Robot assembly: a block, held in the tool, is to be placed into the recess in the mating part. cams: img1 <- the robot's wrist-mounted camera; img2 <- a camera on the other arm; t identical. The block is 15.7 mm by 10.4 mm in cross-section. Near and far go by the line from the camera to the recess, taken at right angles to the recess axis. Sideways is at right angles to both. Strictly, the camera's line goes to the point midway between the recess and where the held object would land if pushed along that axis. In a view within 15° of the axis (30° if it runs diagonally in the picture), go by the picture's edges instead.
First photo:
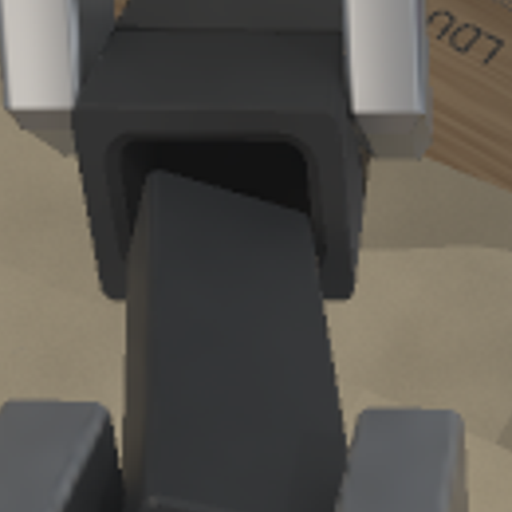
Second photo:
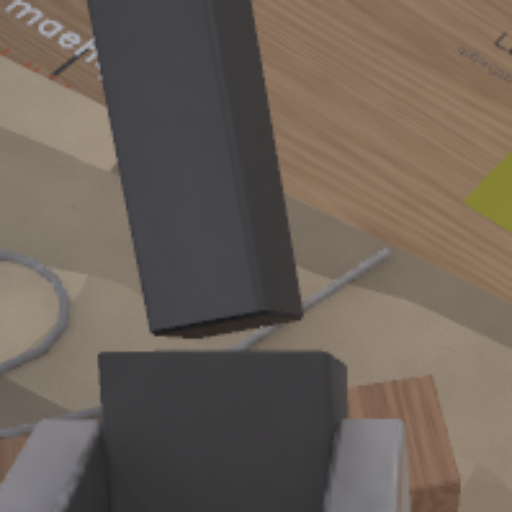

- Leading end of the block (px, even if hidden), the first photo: [219, 239]
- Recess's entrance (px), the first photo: [217, 208]
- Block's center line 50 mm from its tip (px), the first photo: [236, 494]
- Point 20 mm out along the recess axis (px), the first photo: [193, 292]
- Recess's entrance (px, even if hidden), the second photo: [230, 357]
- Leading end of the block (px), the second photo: [228, 327]
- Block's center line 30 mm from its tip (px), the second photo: [180, 55]
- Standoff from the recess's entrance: 3.5 mm
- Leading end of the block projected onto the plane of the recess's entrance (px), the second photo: [230, 358]
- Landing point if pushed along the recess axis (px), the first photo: [223, 225]
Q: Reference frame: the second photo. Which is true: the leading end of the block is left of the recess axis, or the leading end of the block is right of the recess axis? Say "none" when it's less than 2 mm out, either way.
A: none
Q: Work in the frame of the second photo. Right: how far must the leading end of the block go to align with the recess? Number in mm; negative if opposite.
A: 0.0
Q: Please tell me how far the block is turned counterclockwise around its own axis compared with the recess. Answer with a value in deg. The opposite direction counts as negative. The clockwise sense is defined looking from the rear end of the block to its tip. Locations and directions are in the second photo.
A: -20
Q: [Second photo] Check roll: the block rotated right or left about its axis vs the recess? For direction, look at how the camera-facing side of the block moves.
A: Left
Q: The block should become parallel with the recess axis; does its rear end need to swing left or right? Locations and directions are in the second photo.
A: Right
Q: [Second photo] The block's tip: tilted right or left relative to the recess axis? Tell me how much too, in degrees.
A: Right, 7°
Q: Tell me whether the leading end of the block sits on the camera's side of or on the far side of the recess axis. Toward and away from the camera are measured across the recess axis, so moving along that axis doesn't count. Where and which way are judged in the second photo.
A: Far side
